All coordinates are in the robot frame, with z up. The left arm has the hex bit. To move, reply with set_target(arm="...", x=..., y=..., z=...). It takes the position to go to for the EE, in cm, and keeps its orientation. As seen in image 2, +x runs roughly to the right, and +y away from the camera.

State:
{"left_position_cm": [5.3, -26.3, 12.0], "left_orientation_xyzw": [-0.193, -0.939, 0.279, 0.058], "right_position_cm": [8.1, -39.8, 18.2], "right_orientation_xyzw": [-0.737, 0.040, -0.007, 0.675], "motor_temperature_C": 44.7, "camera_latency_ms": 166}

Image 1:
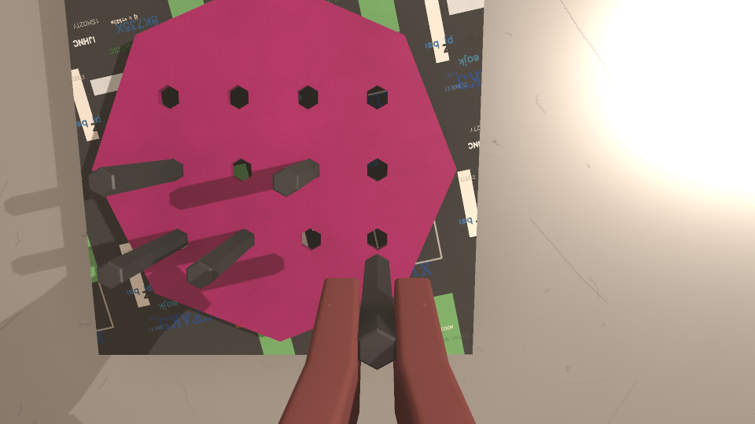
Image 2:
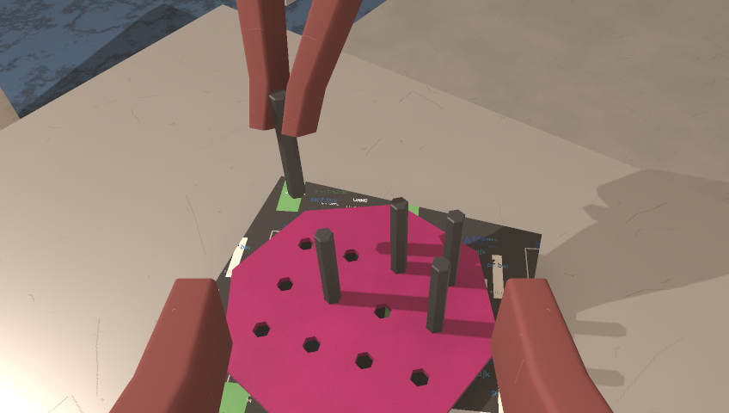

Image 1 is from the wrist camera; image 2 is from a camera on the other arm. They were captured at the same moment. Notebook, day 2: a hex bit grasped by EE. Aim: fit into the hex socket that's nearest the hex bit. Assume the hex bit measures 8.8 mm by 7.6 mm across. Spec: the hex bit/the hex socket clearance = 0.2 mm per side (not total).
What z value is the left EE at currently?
12.0
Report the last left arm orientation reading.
[-0.193, -0.939, 0.279, 0.058]
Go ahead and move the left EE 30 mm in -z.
set_target(arm="left", x=5.3, y=-26.3, z=9.0)
